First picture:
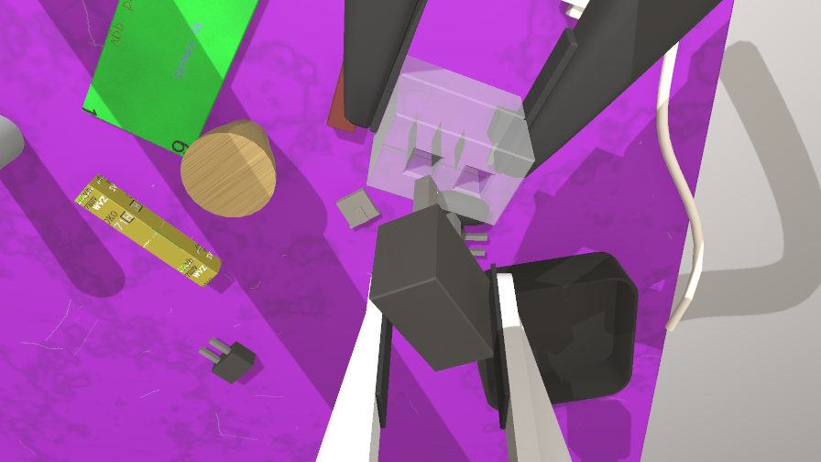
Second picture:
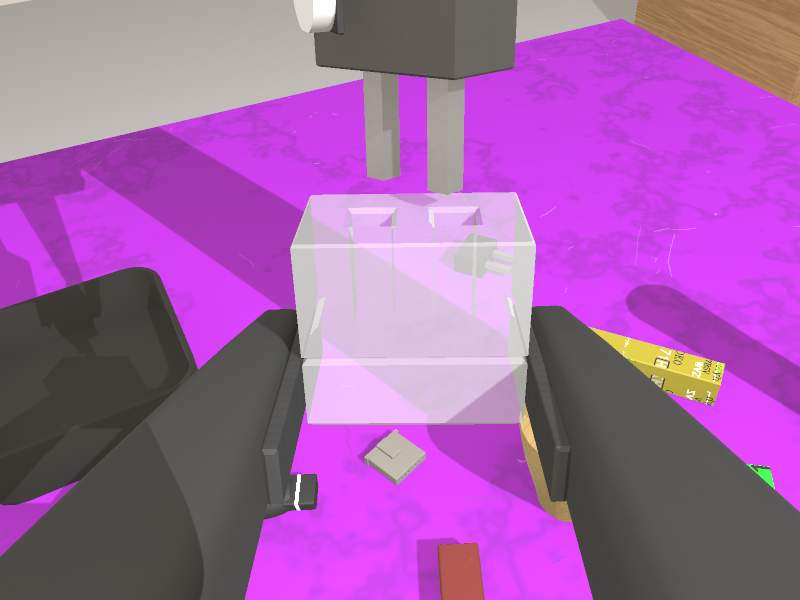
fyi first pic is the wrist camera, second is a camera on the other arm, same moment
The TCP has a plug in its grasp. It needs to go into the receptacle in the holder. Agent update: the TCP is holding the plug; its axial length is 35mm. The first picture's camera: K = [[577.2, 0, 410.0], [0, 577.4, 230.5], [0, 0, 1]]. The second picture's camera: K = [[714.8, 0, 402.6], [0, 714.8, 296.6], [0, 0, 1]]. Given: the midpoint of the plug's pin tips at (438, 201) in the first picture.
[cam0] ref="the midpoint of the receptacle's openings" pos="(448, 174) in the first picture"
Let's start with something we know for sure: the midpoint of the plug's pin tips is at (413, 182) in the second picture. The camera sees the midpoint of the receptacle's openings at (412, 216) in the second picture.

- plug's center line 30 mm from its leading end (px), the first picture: (436, 307)
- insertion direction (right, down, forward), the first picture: [0.03, -0.66, 0.75]
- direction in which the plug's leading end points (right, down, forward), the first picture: [0.05, -0.69, 0.72]
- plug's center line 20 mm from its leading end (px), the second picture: (411, 39)
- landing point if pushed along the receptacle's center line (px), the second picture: (413, 202)
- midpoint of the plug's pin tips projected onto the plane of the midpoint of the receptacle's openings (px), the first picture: (438, 193)
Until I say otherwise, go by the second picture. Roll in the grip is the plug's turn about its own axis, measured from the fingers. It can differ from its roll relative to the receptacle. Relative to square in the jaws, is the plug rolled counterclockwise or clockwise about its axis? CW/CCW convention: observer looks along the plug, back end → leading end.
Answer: counterclockwise
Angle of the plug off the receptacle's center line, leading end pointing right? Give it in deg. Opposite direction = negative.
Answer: 0.0
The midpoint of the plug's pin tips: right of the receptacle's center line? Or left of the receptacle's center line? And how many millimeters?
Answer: right, 0.1 mm
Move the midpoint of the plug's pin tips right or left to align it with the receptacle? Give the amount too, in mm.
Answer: left, 0.1 mm
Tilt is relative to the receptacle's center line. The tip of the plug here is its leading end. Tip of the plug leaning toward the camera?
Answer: Yes
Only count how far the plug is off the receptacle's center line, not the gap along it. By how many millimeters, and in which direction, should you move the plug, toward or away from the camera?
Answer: 5.8 mm toward the camera
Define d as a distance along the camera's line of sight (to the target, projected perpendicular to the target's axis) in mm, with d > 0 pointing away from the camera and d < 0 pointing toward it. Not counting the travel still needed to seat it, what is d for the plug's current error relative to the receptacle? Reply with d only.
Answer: 5.8
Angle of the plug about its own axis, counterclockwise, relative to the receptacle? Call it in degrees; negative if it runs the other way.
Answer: -40.8
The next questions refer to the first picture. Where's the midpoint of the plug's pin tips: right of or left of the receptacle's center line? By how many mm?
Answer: left, 2.4 mm
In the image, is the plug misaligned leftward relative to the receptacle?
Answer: Yes
